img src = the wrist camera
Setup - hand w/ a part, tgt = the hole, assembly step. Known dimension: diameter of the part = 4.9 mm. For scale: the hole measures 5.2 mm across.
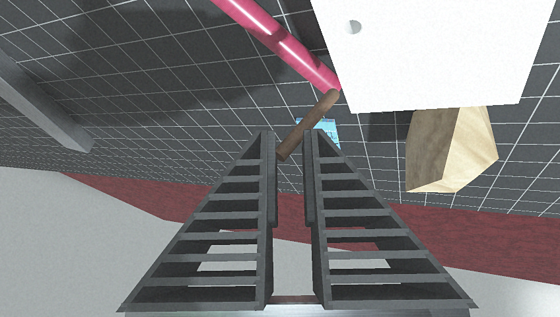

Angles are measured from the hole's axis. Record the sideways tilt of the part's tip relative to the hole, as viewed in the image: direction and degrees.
Right, 25.2°
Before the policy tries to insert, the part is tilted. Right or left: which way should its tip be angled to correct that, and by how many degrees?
Left, 25.2 degrees
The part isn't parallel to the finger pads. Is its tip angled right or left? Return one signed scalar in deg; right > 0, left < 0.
38.9
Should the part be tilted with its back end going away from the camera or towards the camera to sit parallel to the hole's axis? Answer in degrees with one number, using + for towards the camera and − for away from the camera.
-1.7
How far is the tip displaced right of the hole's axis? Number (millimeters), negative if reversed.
-1.4
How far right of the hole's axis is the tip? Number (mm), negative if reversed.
-1.4
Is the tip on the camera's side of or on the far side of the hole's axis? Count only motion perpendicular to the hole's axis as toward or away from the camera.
Far side
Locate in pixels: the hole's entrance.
[352, 28]
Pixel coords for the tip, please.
[336, 90]
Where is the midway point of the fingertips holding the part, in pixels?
[289, 139]
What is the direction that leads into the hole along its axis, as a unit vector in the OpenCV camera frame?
[0.23, -0.88, 0.42]
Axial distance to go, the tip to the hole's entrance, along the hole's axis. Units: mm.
5.3 mm
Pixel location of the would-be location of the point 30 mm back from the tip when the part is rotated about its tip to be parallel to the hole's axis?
[322, 164]
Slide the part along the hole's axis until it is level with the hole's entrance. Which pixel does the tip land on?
[338, 79]
